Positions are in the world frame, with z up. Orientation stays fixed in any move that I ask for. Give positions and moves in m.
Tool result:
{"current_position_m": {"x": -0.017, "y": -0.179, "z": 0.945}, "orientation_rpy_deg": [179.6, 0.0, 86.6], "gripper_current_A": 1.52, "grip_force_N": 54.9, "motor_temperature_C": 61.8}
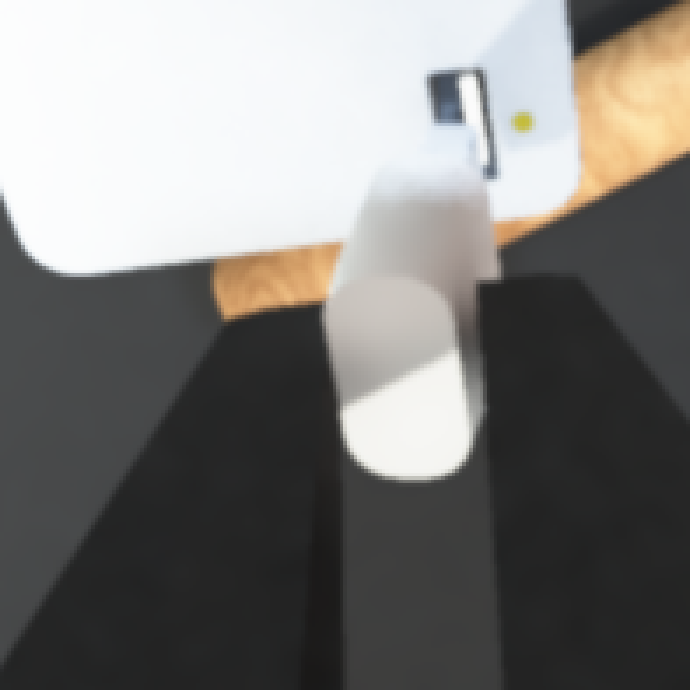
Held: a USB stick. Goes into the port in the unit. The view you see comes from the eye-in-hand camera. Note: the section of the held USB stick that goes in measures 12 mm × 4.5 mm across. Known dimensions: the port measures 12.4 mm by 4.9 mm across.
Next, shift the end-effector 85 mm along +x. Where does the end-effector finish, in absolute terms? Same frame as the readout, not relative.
{"x": 0.068, "y": -0.179, "z": 0.945}
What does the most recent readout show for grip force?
54.9 N
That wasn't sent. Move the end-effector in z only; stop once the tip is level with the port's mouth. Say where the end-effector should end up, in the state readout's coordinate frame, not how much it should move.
{"x": -0.017, "y": -0.179, "z": 0.939}
